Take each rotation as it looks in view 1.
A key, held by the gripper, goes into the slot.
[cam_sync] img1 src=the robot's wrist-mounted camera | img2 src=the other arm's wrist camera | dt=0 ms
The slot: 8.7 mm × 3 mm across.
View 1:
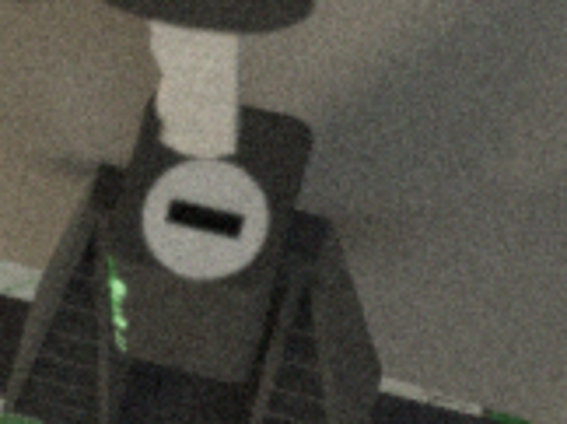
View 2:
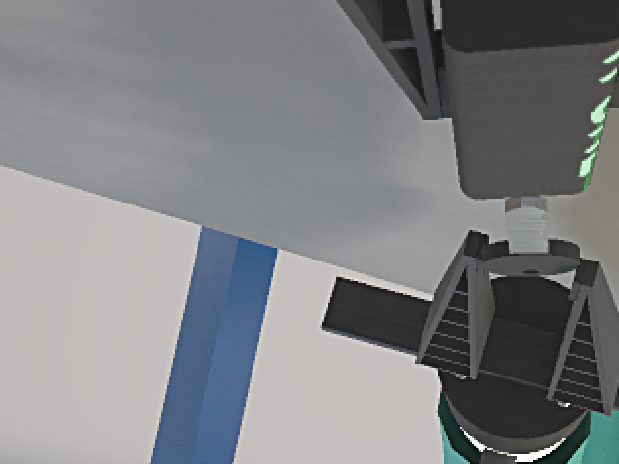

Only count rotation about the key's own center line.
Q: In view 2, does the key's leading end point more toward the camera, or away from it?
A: toward

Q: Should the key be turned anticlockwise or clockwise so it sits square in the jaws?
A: anticlockwise
